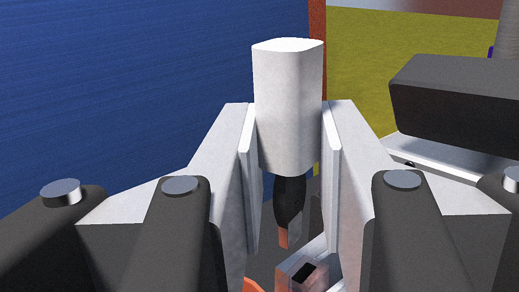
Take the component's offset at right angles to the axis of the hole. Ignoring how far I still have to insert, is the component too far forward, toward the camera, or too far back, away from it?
It's too far back.
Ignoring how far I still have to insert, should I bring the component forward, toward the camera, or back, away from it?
I should bring it forward.
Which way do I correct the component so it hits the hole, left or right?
right
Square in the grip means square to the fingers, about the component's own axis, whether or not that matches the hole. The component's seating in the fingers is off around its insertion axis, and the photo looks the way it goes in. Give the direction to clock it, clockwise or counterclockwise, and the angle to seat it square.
counterclockwise, 32°
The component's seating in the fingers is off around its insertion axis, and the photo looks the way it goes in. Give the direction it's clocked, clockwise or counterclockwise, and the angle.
clockwise, 32°
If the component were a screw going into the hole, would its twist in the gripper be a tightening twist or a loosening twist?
It would be a tightening twist of 32 degrees.
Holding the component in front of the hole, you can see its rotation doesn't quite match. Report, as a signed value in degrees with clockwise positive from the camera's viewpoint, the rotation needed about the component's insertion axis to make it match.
+6 degrees
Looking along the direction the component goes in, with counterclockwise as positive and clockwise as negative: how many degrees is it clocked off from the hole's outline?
6°
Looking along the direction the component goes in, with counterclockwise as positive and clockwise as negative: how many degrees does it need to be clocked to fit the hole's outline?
-6°
